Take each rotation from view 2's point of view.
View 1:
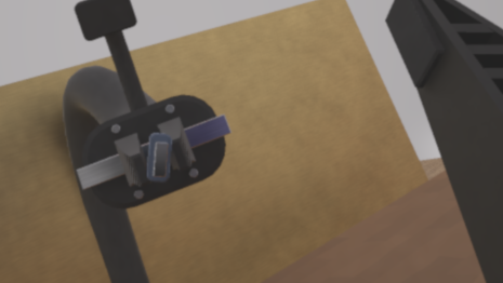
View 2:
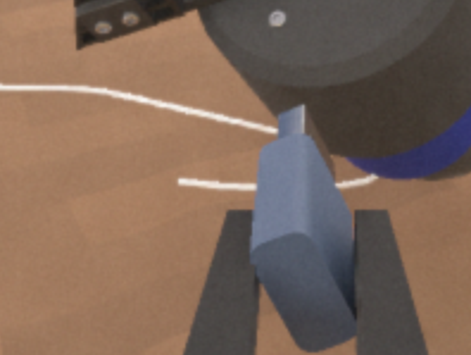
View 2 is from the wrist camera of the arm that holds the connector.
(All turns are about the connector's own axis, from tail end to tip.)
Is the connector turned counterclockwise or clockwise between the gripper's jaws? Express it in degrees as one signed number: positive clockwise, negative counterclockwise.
-25
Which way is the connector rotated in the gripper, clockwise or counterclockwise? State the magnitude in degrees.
25° counterclockwise
